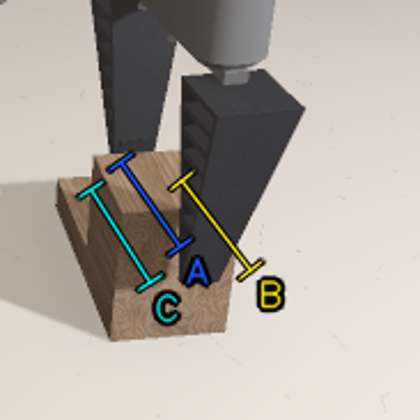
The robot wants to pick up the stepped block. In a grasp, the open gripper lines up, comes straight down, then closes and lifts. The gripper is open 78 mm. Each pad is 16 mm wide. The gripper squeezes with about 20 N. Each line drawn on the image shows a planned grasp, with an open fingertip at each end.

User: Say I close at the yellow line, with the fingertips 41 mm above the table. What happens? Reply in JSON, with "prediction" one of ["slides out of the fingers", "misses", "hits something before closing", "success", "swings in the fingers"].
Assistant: {"prediction": "success"}
